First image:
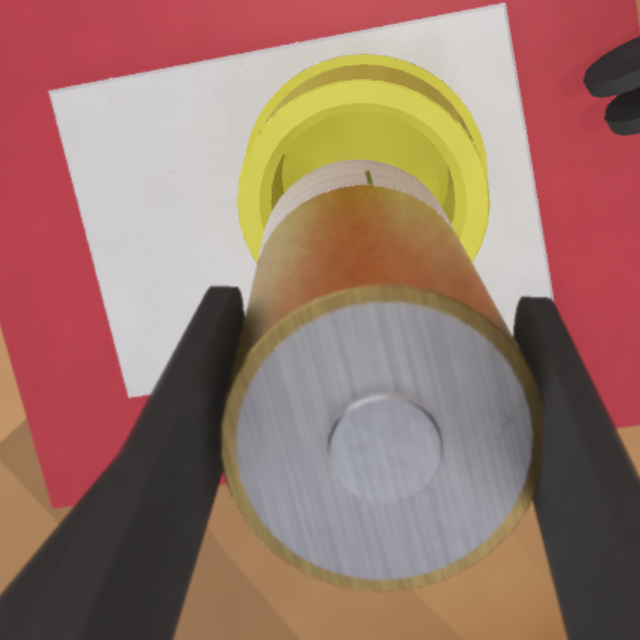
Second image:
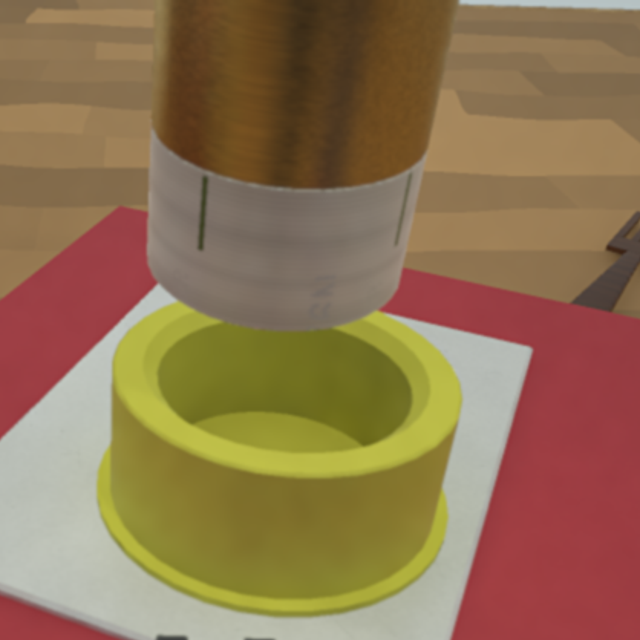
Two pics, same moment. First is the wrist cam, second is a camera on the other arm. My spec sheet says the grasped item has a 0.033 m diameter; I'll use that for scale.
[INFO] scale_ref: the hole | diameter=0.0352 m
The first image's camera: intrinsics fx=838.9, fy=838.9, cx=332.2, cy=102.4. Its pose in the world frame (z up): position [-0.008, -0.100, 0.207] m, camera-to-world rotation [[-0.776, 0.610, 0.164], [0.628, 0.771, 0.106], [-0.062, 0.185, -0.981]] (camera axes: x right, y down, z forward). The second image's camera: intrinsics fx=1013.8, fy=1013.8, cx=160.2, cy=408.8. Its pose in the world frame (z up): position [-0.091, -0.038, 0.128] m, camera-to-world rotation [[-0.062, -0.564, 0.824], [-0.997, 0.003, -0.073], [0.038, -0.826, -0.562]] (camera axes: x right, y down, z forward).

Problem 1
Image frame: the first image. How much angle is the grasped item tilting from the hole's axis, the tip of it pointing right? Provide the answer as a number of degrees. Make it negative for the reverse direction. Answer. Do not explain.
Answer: -4.1
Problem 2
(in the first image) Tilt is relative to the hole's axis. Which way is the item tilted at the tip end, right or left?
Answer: Left
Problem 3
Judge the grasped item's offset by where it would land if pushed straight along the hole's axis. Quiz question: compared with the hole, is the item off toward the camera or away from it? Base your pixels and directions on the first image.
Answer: Away from it
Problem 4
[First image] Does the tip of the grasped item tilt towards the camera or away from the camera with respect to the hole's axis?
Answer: Away
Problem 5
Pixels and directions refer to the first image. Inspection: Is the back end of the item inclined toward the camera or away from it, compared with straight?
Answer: The back end is inclined 3.2° toward the camera.
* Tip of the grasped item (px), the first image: x=357, y=253
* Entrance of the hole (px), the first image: x=362, y=204
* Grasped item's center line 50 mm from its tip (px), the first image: x=377, y=391
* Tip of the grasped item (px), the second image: x=272, y=261
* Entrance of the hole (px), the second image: x=285, y=368
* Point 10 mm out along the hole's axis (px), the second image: x=293, y=303
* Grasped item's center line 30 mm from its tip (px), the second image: x=300, y=30
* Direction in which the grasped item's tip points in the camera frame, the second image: [-0.03, 0.77, 0.63]
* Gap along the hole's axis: 14.8 mm
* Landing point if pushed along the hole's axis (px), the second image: x=262, y=357
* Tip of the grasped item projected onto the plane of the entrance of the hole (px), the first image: x=360, y=224
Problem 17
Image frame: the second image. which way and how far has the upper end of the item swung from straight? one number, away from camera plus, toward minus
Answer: -5.2°
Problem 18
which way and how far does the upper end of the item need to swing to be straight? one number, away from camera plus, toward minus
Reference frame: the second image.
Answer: +5.2°
